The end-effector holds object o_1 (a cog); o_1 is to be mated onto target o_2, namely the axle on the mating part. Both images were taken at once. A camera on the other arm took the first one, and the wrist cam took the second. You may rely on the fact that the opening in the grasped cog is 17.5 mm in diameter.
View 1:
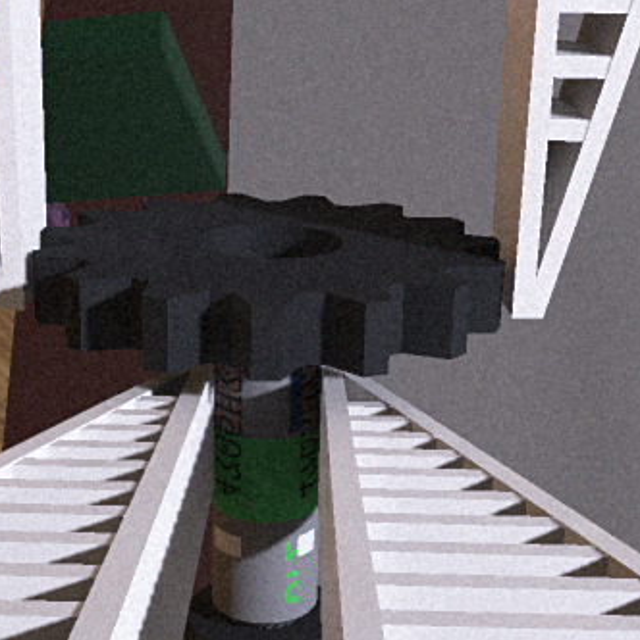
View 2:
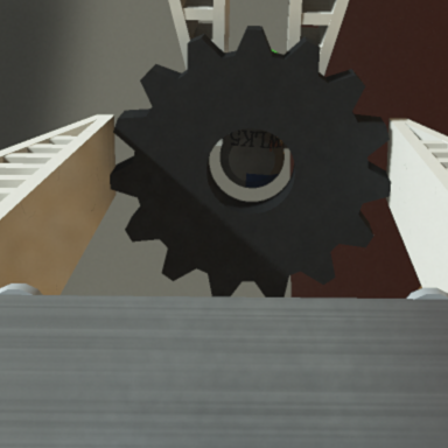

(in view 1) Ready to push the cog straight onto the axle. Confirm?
Yes. It's lined up and straight, so slide it straight on.
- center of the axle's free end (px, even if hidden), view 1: (269, 312)
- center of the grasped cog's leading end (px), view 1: (269, 304)
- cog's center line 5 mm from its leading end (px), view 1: (270, 264)
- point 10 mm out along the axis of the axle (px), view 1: (270, 231)
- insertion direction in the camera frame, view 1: [-0.03, 0.95, 0.31]
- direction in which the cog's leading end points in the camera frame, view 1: [-0.03, 0.95, 0.31]
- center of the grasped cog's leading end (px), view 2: (251, 161)
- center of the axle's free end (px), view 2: (251, 159)
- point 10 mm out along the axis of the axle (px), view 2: (250, 173)
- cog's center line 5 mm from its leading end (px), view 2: (251, 167)
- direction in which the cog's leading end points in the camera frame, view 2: [0.00, -0.20, 0.98]
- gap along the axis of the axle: 1.0 mm
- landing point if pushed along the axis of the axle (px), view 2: (251, 159)
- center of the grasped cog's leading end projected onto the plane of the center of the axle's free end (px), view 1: (269, 312)
